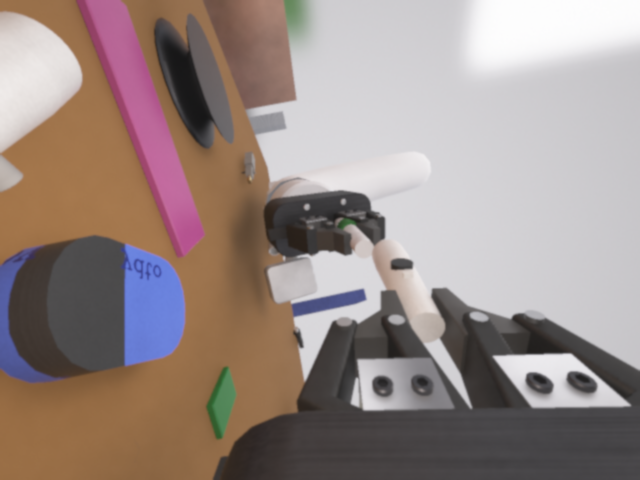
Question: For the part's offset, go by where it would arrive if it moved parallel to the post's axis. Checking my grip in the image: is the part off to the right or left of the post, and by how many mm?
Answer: Right, 8.3 mm
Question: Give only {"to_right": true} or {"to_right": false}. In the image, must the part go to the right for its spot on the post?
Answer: {"to_right": false}
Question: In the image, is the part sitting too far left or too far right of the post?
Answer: Right
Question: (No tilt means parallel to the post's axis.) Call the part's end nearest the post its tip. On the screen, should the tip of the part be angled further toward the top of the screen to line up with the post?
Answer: No
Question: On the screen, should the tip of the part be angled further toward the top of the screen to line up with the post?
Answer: No
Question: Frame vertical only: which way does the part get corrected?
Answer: Toward the bottom
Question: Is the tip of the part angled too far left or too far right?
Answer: Too far right
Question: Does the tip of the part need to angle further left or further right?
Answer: Further left
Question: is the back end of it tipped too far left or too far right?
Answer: left
